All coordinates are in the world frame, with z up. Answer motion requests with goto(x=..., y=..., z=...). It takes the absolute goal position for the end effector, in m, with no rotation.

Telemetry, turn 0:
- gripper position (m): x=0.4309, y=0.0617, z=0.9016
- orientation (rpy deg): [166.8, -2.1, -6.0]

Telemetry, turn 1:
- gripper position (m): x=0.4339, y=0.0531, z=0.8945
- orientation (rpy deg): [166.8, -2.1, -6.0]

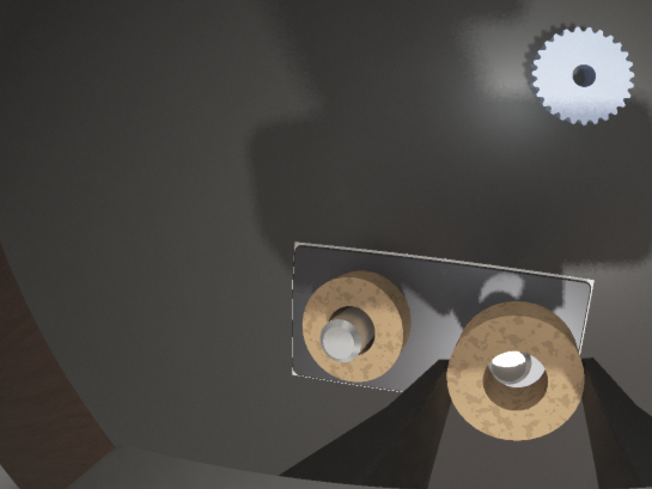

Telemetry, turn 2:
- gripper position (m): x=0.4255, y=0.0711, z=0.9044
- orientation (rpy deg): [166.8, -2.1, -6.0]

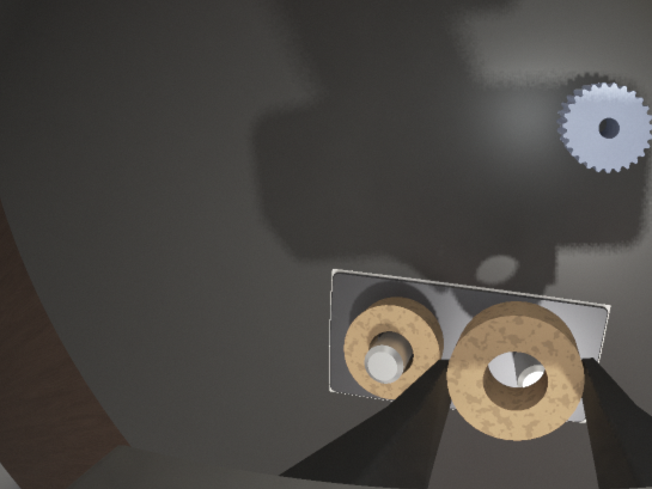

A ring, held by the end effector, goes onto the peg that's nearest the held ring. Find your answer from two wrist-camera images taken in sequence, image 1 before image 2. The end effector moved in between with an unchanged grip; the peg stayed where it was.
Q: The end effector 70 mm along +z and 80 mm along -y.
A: goto(x=0.4255, y=-0.0089, z=0.9744)

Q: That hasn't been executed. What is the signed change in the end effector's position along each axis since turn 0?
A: x=-0.0054, y=0.0094, z=0.0028
